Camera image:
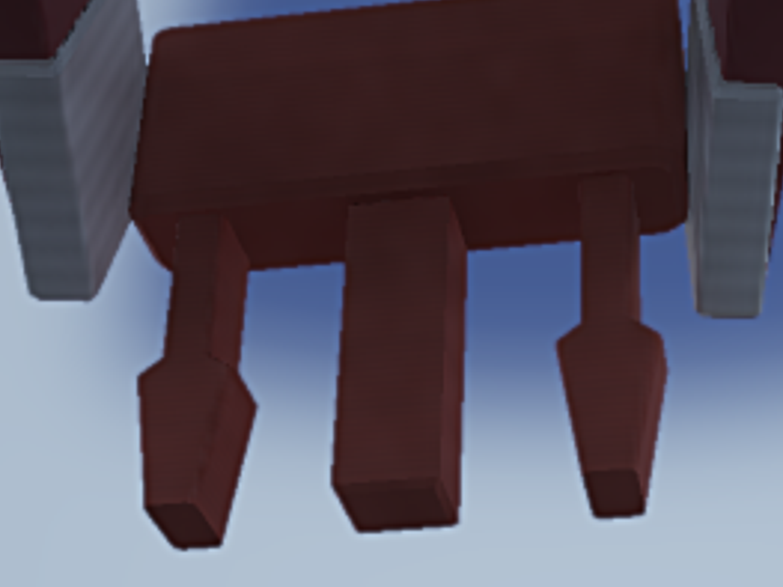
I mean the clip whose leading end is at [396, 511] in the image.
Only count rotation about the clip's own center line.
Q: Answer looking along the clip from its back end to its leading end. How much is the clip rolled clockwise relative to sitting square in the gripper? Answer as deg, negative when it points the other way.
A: +10
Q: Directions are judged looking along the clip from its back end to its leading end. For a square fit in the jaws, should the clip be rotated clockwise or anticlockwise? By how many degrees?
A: anticlockwise, 10°
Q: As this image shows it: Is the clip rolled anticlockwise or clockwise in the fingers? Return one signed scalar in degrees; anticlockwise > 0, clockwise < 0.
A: +10
